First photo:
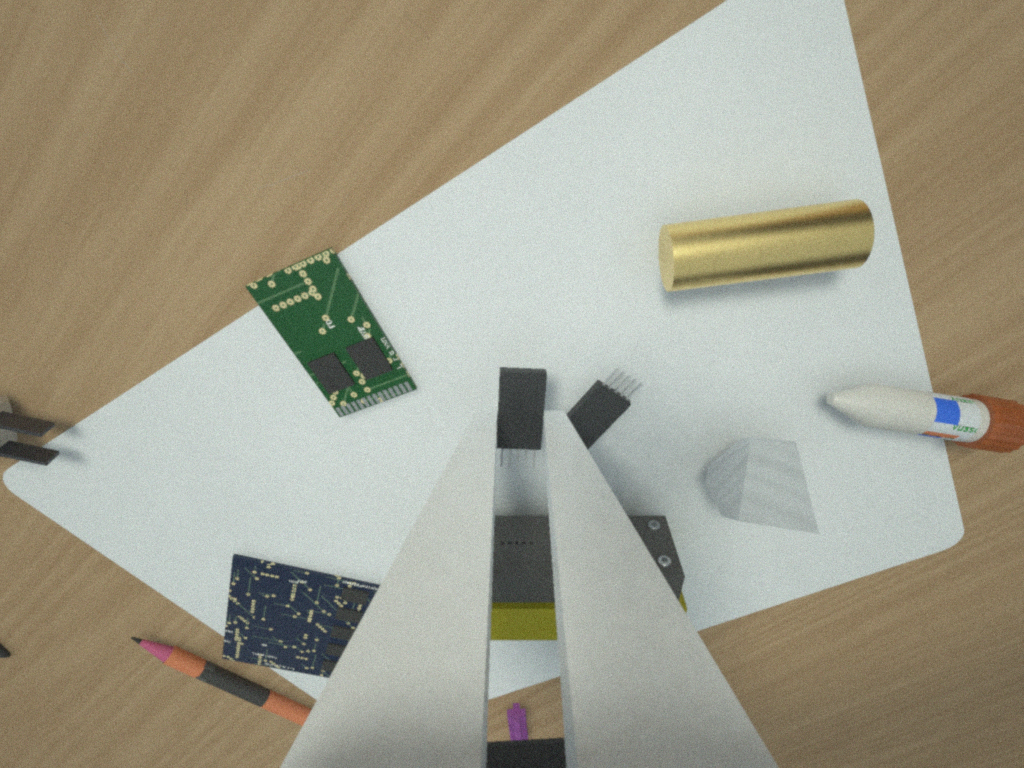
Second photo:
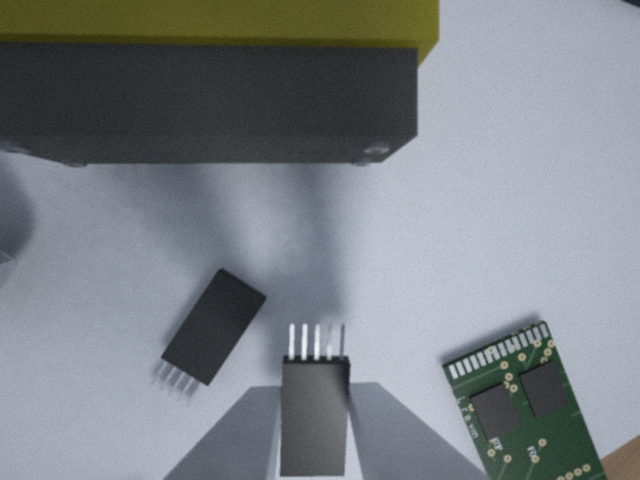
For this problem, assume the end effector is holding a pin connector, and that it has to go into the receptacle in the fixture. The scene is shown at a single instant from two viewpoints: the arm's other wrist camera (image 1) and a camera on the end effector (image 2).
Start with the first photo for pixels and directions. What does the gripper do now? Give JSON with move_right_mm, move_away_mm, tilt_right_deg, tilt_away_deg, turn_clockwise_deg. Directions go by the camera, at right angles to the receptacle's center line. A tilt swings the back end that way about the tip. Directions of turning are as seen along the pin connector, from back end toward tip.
{"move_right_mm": 0.0, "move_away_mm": -0.9, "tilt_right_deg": -3, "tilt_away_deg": -7, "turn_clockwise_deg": 0}
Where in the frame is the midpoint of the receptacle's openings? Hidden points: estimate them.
(516, 542)
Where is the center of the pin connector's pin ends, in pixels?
(517, 466)
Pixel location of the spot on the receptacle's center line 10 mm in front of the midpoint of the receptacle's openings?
(517, 522)
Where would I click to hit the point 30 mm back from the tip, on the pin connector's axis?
(522, 381)
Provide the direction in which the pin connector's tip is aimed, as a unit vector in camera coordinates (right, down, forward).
[-0.05, 0.90, 0.43]
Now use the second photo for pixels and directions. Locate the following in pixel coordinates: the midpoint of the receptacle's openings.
(315, 152)
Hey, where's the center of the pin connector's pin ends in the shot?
(317, 323)
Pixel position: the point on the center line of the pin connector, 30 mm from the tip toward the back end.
(312, 456)
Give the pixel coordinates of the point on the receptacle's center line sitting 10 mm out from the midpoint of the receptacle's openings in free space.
(316, 205)
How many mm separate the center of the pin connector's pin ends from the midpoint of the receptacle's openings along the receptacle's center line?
33.6 mm
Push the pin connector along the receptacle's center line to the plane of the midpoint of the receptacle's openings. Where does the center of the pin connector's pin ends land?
(315, 153)
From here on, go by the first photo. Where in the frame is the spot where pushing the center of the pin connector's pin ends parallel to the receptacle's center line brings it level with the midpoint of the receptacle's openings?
(516, 540)
